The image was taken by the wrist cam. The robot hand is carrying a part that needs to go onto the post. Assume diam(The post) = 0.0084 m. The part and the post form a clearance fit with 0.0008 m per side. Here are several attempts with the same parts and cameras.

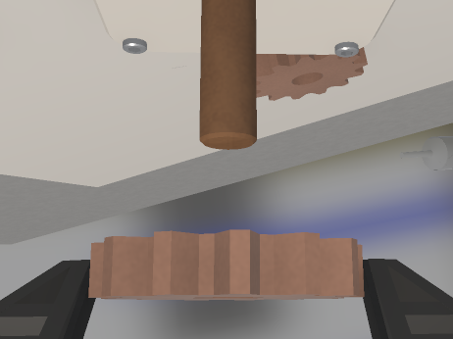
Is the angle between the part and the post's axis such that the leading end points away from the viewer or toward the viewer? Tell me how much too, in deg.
0°
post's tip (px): [228, 143]
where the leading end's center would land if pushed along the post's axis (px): [228, 144]
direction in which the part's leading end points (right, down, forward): [0.00, -0.97, 0.23]

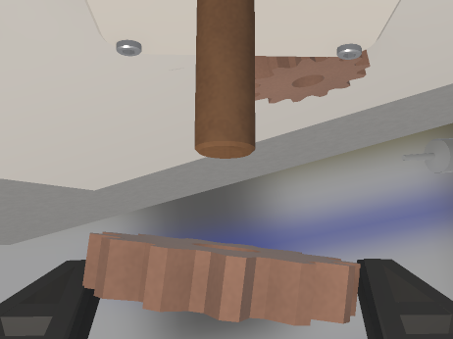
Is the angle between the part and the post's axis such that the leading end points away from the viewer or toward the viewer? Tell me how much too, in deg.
toward, 8°
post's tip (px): [224, 152]
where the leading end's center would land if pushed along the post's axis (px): [226, 160]
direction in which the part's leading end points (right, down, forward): [0.12, -0.99, 0.09]

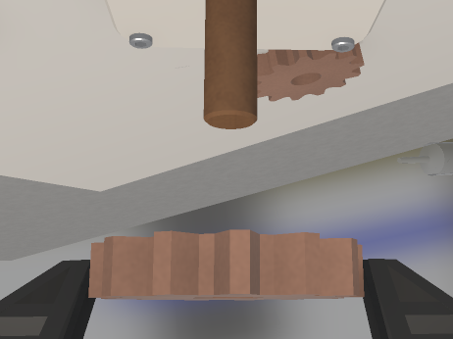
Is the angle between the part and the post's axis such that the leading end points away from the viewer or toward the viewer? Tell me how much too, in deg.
toward, 1°
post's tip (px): [230, 122]
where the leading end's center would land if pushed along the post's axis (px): [228, 113]
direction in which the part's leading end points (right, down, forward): [0.00, -0.97, 0.23]

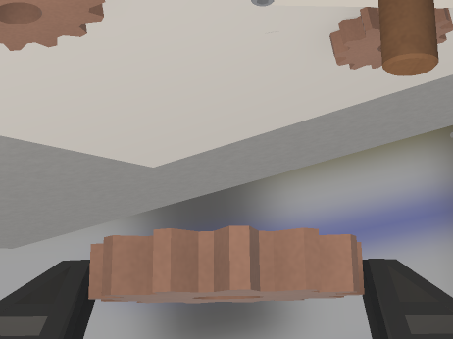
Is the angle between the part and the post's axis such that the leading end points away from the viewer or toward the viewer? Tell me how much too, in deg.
away, 1°
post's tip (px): [410, 67]
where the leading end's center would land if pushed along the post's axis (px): [227, 68]
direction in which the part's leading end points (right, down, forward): [-0.02, -0.97, 0.25]

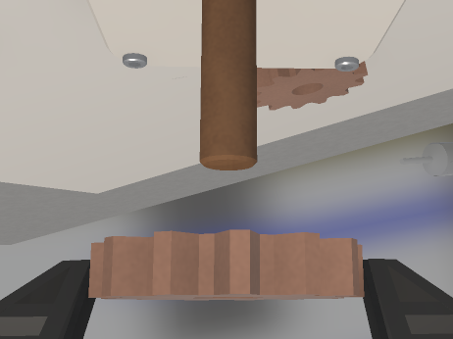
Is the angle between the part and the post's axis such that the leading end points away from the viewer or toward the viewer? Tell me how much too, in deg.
0°
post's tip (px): [228, 165]
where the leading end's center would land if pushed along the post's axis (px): [228, 165]
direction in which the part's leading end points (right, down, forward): [0.00, -0.97, 0.23]

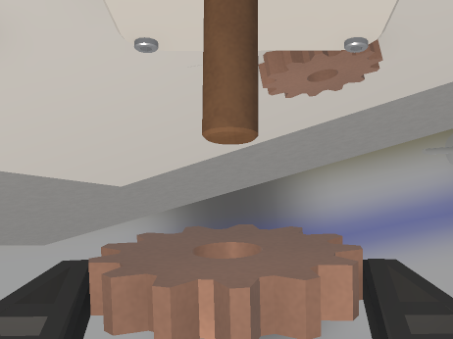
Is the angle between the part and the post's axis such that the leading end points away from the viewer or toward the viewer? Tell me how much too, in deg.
toward, 18°
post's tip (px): [230, 138]
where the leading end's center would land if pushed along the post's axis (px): [227, 135]
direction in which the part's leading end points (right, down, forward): [-0.02, -1.00, -0.09]

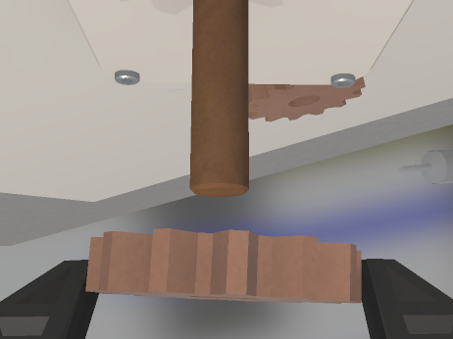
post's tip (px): [219, 192]
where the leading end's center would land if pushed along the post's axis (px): [227, 194]
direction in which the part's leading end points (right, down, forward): [0.04, -0.97, 0.23]
